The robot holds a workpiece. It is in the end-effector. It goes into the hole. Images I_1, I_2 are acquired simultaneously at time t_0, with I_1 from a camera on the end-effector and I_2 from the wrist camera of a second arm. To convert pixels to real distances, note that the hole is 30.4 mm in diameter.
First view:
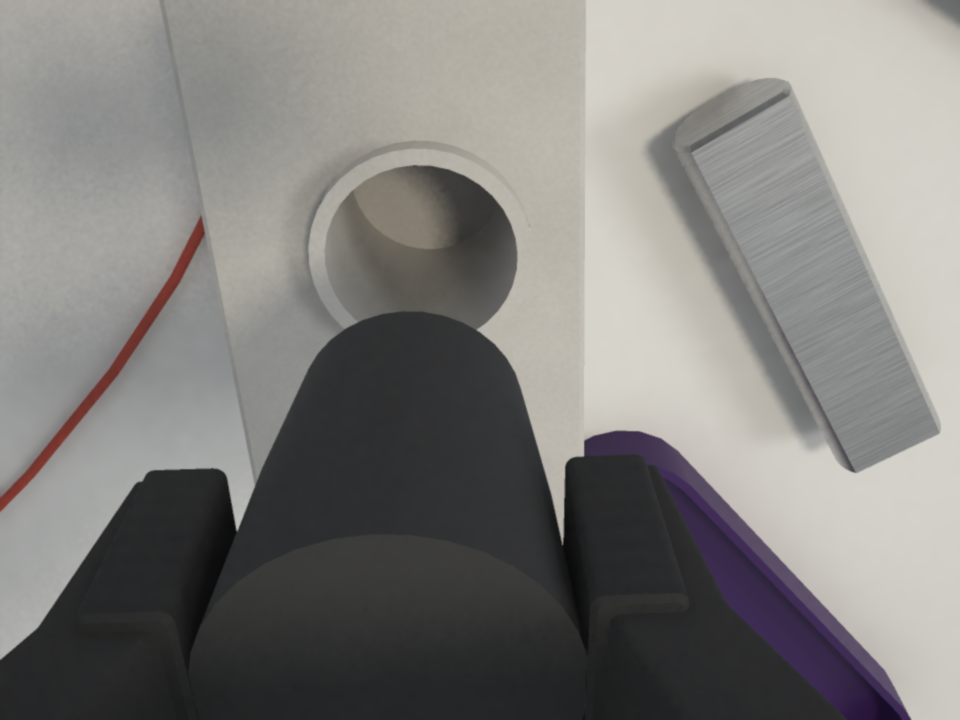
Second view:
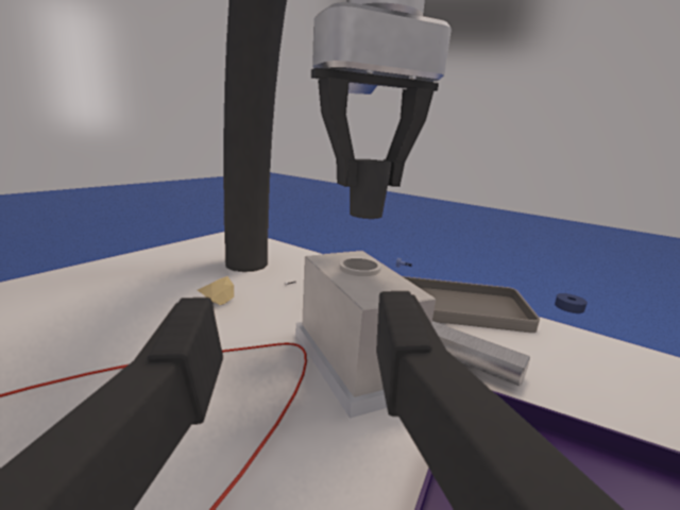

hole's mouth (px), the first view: (421, 259)
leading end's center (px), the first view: (412, 411)
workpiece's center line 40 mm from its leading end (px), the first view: (393, 661)
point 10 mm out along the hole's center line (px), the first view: (419, 284)
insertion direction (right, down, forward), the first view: [-0.03, -0.48, 0.88]
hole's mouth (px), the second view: (360, 263)
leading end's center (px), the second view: (366, 215)
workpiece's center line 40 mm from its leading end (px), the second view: (370, 165)
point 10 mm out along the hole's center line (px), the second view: (361, 252)
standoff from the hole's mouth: 43.0 mm
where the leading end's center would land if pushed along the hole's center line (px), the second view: (361, 264)
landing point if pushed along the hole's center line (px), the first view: (422, 272)

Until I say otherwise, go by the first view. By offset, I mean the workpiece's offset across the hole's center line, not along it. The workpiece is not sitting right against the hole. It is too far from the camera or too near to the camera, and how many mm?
Too far from the camera, by 2.1 mm.

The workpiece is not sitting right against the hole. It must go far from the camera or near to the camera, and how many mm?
Near to the camera, by 2.1 mm.

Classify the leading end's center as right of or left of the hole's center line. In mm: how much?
right, 0.4 mm

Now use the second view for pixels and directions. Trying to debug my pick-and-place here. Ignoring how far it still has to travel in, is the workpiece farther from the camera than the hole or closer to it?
Closer

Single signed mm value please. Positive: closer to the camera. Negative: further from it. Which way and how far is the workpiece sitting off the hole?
1.9

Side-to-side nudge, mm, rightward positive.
-1.1 mm

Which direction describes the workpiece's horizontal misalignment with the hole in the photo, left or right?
Right
